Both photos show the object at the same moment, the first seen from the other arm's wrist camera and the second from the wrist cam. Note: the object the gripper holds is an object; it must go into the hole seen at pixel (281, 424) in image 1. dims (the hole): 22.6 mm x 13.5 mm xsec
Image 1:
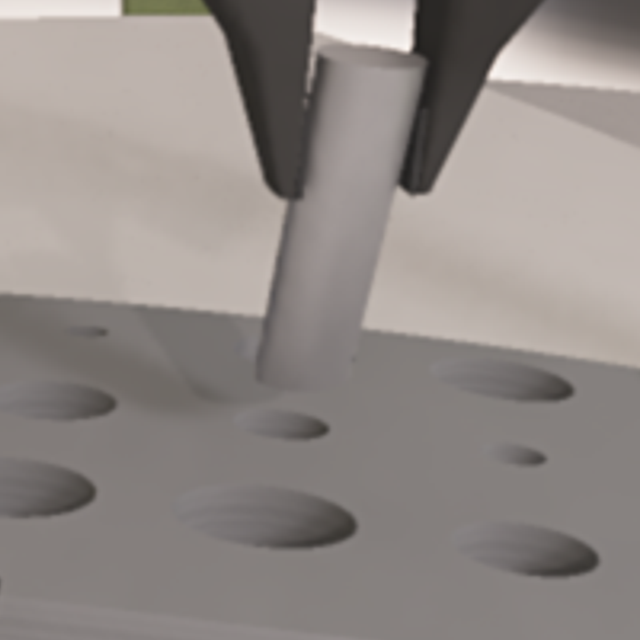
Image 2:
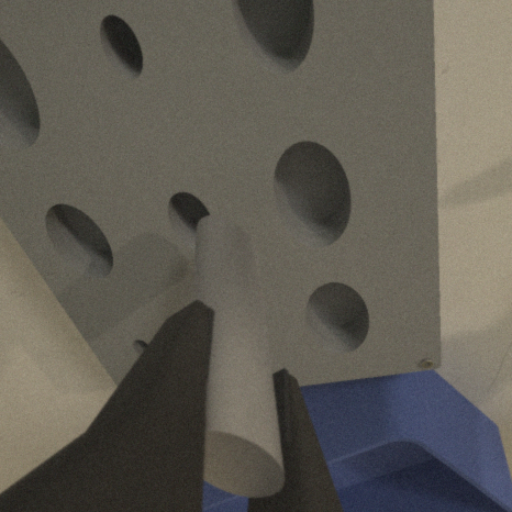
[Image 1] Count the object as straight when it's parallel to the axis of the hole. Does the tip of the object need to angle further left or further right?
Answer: Further right
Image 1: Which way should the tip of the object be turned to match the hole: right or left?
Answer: Right
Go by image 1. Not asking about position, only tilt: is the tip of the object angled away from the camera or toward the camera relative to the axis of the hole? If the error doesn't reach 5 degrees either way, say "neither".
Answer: away
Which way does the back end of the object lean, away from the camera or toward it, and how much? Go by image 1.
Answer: Toward the camera, 7 degrees.
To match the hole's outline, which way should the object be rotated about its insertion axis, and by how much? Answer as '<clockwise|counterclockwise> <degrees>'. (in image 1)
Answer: clockwise 26
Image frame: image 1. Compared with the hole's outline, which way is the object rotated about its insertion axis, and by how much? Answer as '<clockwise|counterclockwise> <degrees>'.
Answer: counterclockwise 26
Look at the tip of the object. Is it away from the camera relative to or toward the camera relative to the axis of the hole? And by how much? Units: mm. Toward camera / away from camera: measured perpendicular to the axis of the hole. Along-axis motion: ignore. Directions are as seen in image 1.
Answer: 14.8 mm toward
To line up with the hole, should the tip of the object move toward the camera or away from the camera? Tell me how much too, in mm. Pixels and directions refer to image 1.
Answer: 14.8 mm away
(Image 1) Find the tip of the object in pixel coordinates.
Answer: (301, 374)
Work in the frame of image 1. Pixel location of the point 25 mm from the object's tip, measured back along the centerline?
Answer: (324, 273)
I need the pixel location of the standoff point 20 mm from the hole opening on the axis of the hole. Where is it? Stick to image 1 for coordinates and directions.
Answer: (288, 346)
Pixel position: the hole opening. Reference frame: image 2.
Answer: (191, 222)
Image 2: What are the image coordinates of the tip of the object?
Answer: (227, 244)
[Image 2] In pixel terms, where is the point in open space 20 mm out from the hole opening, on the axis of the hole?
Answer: (183, 262)
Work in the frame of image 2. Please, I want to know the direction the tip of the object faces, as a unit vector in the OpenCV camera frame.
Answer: [-0.05, -0.58, 0.81]
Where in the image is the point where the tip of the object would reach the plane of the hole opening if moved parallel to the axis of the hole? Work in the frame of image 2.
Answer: (232, 202)
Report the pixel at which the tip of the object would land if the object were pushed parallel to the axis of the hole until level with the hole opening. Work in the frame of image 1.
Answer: (293, 458)
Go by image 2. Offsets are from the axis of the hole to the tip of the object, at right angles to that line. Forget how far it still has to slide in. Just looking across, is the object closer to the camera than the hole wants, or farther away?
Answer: closer
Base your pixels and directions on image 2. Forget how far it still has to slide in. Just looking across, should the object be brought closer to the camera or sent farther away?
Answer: farther away
